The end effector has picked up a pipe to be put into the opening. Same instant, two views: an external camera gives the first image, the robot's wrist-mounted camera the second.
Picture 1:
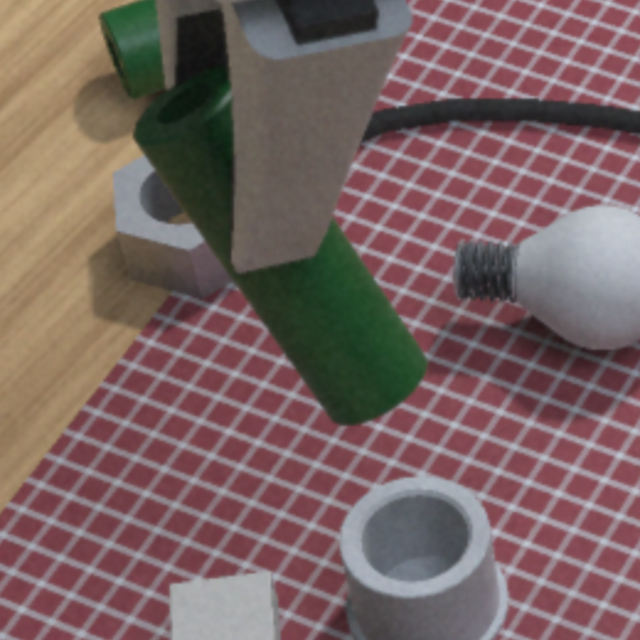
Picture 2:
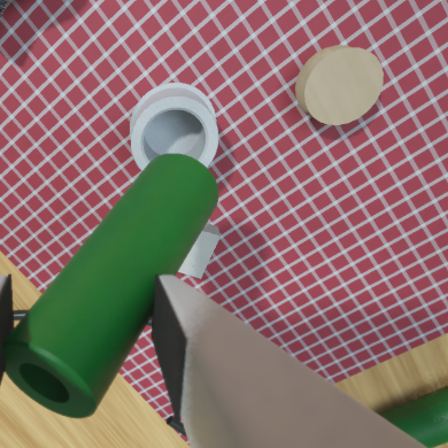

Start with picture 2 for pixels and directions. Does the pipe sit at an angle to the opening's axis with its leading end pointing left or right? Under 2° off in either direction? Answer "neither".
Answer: right
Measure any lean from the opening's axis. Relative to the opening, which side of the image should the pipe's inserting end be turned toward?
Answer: Left
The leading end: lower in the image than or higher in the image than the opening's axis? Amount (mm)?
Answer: 1.9 mm lower
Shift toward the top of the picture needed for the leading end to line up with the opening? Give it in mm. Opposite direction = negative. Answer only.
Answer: 1.9
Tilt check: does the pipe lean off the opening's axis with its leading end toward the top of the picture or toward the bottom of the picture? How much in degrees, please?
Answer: 16° up
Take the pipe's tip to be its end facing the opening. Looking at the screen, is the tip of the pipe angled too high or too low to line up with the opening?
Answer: Too high
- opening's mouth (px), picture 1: [414, 535]
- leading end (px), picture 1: [377, 386]
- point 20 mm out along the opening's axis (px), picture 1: [404, 486]
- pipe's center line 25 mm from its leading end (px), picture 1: [321, 305]
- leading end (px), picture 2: [179, 189]
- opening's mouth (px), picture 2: [174, 142]
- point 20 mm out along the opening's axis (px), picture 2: [175, 154]
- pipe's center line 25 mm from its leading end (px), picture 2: [147, 234]
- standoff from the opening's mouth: 58.5 mm
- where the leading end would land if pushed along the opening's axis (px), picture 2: [173, 146]
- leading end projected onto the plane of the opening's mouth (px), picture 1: [407, 537]
